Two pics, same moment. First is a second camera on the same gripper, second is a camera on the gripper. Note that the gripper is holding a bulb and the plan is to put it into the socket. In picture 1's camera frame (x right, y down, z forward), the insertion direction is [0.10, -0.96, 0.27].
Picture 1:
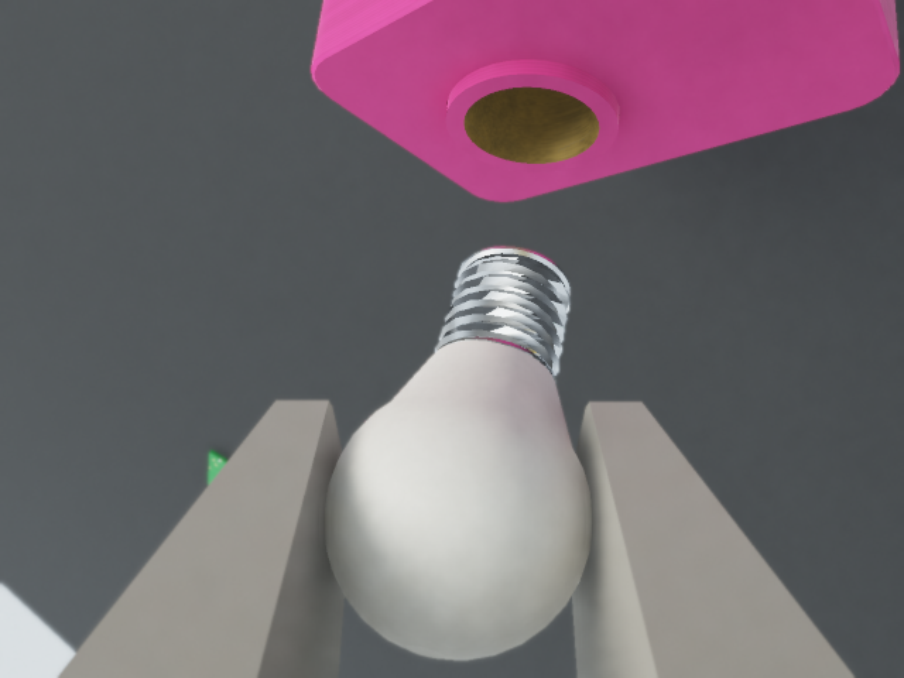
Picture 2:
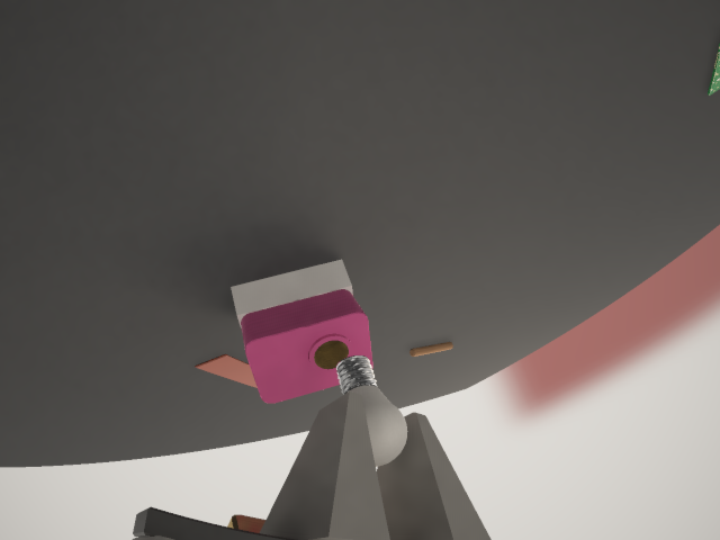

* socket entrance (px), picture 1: [530, 128]
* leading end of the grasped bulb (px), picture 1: [515, 283]
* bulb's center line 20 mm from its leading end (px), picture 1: [473, 455]
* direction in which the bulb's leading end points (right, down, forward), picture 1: [0.22, -0.80, 0.56]
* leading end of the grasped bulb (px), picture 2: [352, 363]
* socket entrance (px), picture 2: [331, 355]
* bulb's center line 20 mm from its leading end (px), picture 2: [367, 416]
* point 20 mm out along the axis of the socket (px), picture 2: [348, 389]
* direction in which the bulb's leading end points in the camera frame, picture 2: [-0.24, -0.71, 0.66]
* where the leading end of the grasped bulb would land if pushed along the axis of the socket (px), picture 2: [340, 341]
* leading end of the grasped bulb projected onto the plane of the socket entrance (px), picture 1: [525, 163]
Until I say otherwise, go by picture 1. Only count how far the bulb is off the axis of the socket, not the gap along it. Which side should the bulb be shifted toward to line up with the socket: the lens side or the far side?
the lens side
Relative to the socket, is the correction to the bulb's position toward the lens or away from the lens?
Toward the lens
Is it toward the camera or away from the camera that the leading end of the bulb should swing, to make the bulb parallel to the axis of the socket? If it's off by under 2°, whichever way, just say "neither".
toward
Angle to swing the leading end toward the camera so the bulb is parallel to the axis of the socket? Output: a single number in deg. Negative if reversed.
20
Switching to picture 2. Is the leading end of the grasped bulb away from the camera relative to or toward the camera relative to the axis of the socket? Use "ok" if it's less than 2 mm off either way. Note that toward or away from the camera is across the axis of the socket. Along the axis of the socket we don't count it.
toward
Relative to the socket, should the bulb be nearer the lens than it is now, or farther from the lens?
Farther
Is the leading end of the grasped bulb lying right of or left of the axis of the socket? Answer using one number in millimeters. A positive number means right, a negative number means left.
5.3
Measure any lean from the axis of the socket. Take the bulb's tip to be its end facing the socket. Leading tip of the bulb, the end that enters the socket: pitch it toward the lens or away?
Away
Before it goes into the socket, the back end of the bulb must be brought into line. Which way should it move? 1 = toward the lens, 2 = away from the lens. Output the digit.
1
